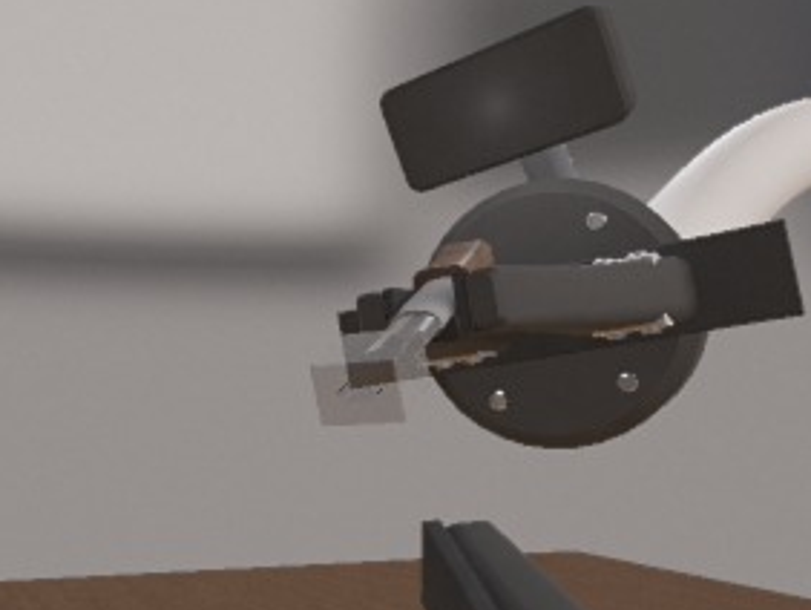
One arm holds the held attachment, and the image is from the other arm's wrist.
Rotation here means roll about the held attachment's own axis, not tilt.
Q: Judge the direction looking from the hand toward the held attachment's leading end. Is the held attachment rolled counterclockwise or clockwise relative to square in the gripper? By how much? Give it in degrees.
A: 5° counterclockwise

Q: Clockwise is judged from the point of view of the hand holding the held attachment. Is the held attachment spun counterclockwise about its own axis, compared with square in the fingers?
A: yes

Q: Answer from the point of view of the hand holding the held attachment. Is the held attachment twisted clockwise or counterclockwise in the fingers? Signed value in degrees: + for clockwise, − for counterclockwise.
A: -5
